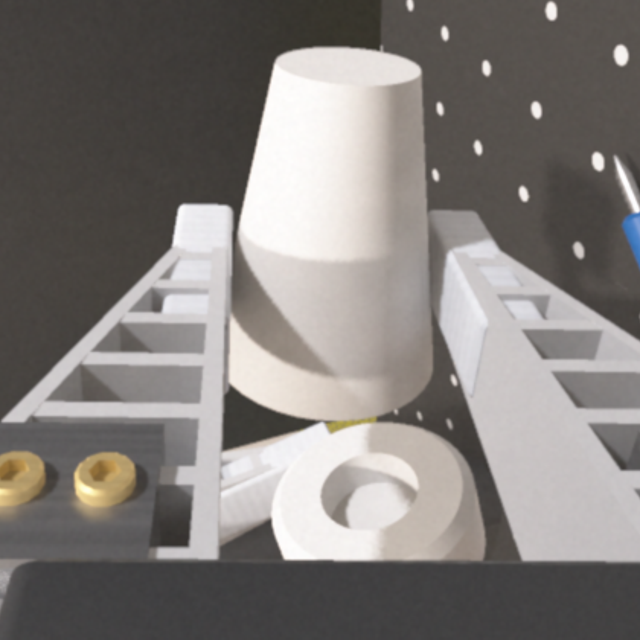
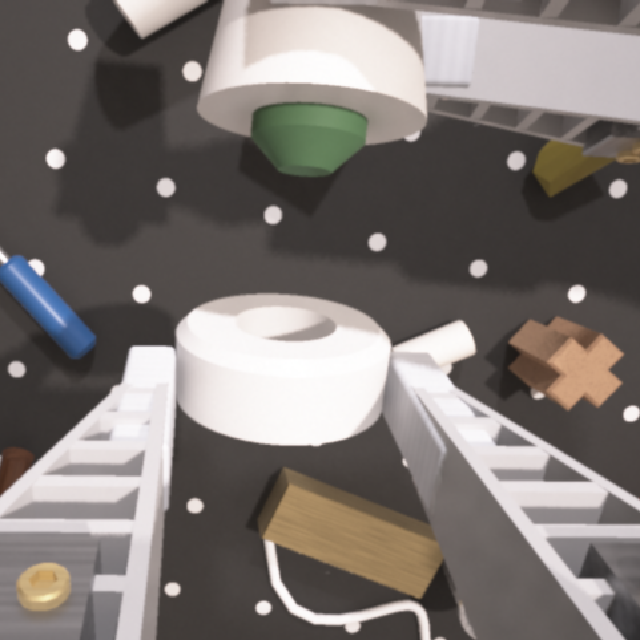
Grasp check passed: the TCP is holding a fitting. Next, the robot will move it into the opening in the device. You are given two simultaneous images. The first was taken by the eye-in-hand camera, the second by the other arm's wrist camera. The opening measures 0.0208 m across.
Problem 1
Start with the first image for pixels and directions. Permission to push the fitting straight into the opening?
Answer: No. Tilt the fitting's tail end 17.6° left, pivoting on its tip. Shift the fitting 3.6 mm right and 1.4 mm farther from the camera. Then guide it straight in.
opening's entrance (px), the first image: [368, 489]
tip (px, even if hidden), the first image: [319, 386]
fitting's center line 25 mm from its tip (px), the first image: [329, 274]
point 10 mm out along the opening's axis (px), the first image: [358, 455]
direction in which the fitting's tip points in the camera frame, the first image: [-0.04, 0.89, 0.45]
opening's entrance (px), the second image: [285, 323]
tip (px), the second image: [304, 171]
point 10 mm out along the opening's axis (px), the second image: [288, 275]
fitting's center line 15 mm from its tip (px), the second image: [312, 85]
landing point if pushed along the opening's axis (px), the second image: [291, 329]
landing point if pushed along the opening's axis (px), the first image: [353, 499]
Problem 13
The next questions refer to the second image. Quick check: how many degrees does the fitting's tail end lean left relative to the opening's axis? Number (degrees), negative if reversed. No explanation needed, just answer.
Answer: -1.5
